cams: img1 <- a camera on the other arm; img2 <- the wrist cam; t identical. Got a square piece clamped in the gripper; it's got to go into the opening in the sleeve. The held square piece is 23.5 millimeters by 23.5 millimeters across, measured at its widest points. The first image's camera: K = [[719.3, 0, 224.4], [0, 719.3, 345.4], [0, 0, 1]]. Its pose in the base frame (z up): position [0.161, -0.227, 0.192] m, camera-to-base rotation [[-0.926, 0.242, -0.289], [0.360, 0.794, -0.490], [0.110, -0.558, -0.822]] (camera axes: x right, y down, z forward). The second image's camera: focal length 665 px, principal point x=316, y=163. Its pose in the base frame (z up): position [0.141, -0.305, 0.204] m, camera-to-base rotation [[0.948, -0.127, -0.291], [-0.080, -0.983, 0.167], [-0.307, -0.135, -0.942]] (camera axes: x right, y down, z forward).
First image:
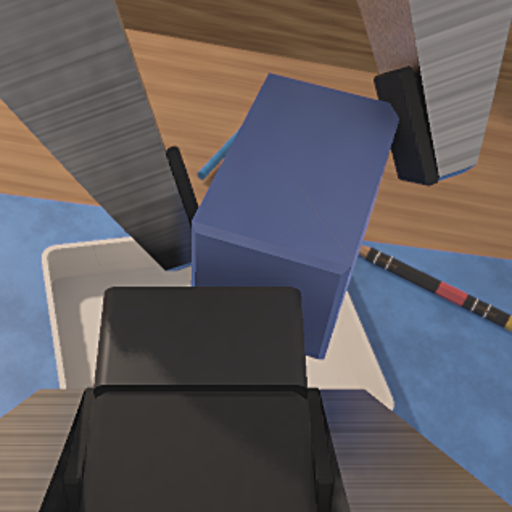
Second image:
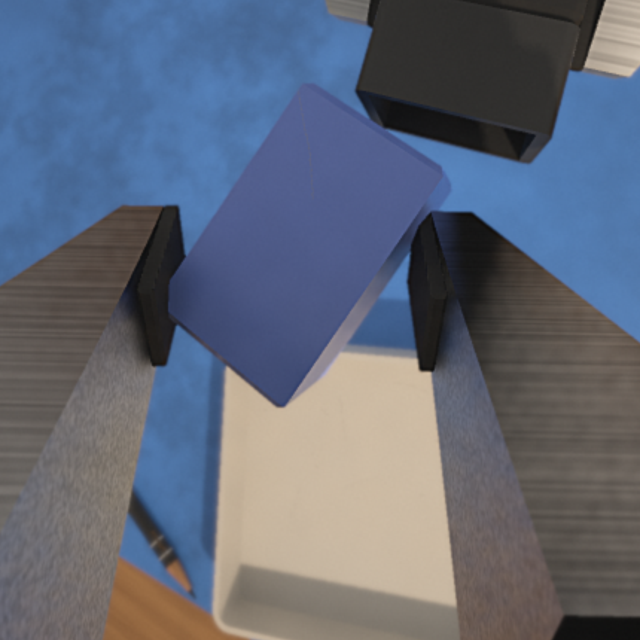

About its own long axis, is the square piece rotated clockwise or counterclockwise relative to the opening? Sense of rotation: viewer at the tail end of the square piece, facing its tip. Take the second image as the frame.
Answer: Counterclockwise
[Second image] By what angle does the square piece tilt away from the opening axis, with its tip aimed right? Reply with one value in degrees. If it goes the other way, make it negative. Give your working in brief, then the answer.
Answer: Tip at x=387, y=135
30 mm back along its center line: x=277, y=296
If it were straight, that would be at x=333, y=328
The difference has a component of 63.5 px left
At about 6.58 px/mm, that's 63.5 / 6.58 = 9.7 mm
Its tail end leans asin(9.7 / 30) = 19° that way, so its tip points right
So: 19
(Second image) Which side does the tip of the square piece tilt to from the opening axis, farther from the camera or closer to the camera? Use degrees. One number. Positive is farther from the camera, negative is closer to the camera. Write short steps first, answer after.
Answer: If it were straight, the square piece would be seen about 81° from end-on
It's seen about 87° from end-on
Its tail end leans 87 - 81 = 6° farther from the camera, so its tip points closer to the camera
So: -6
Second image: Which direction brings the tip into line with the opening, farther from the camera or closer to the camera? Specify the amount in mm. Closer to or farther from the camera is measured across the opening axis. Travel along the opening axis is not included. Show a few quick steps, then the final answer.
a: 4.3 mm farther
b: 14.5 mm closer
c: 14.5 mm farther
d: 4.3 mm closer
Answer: The second image: tip at x=387, y=135, opening at x=449, y=130
The first image: tip at x=260, y=300, opening at x=204, y=340
Let g be the gap along the axis, d the offset away from the second image's camera, and s the offset to the right in the second image
s ≈ -9.1 mm
In the second image it looks 3.1 mm out along the axis: 0.98 g + 0.18 d + 0.01 s = 3.1
In the first image it looks 6.3 mm out along the axis: 0.84 g - 0.53 d - 0.07 s = 6.3
Solving: g = 4.0 mm, d = -4.3 mm
So: a
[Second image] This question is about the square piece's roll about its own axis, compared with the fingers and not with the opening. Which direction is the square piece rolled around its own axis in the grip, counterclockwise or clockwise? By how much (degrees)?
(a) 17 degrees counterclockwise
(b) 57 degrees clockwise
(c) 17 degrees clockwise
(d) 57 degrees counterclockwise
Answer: a
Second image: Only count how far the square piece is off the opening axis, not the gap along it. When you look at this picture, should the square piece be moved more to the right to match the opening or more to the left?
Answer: right
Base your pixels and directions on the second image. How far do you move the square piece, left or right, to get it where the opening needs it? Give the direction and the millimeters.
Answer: 9.1 mm right
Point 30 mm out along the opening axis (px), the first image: x=207, y=198
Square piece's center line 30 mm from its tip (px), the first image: x=312, y=174
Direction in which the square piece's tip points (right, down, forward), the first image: [-0.33, 0.77, -0.54]
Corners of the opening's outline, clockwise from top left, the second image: x=367, y=94, x=536, y=134, x=518, y=160, x=383, y=127
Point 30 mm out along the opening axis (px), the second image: x=399, y=316
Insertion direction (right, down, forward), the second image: [0.28, -0.96, 0.09]
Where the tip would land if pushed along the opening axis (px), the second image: x=394, y=110
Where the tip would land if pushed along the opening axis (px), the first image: x=261, y=322
